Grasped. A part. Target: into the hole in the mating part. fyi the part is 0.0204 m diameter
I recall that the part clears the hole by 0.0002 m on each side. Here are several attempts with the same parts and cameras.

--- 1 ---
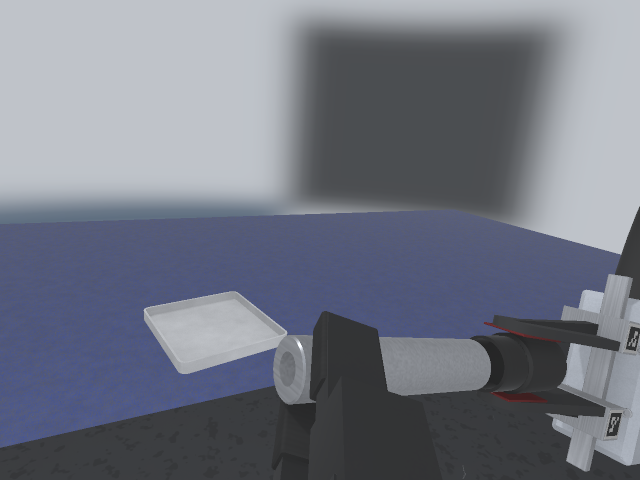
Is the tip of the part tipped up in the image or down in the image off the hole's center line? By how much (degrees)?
0°
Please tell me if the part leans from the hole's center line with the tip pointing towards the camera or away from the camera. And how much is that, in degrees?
0°
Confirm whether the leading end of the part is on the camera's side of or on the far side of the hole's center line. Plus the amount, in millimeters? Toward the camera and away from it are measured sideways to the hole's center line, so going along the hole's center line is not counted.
camera's side, 0.1 mm
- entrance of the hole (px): [482, 363]
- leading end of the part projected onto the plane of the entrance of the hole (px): [482, 363]

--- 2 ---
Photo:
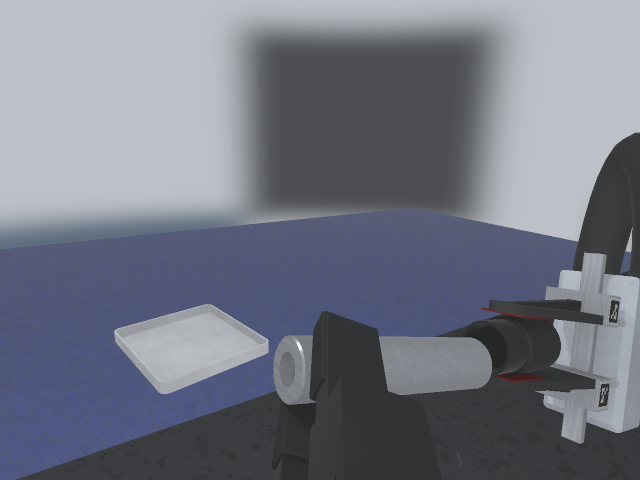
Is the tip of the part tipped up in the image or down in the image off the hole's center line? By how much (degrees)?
down, 4°
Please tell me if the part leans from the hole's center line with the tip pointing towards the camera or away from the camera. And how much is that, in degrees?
towards, 4°
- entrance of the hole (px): [484, 347]
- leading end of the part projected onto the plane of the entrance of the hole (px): [485, 360]

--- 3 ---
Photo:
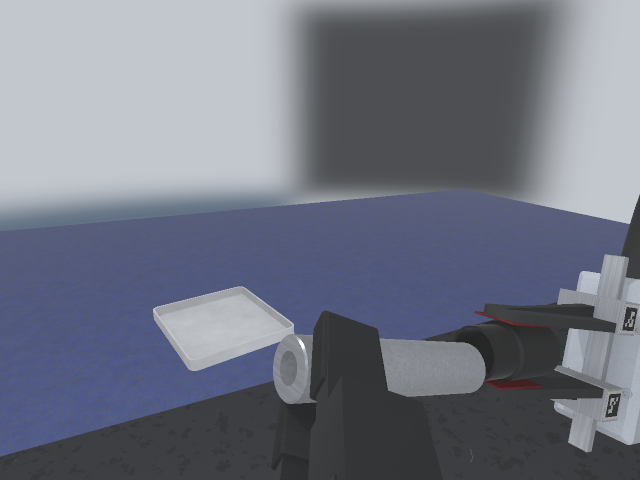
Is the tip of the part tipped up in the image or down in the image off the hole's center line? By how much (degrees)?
down, 4°
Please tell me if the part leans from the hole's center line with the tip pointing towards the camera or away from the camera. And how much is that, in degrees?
away, 5°
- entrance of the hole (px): [473, 353]
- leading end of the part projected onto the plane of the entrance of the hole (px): [473, 366]

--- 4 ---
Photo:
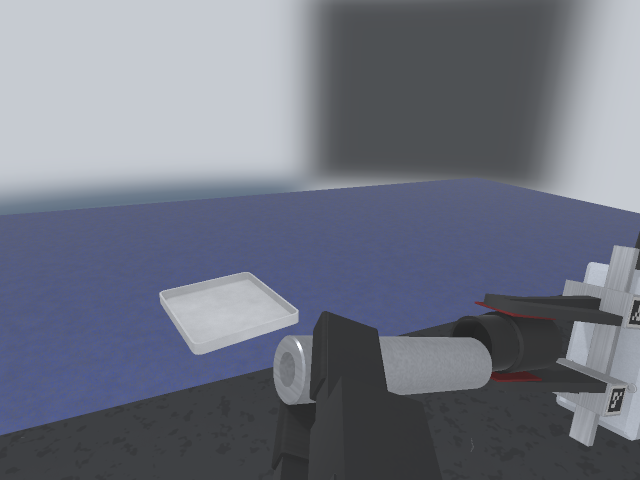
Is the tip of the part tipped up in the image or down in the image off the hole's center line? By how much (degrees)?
down, 3°
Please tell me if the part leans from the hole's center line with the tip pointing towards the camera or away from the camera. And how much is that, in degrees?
away, 4°
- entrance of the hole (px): [471, 344]
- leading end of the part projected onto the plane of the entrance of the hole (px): [472, 362]
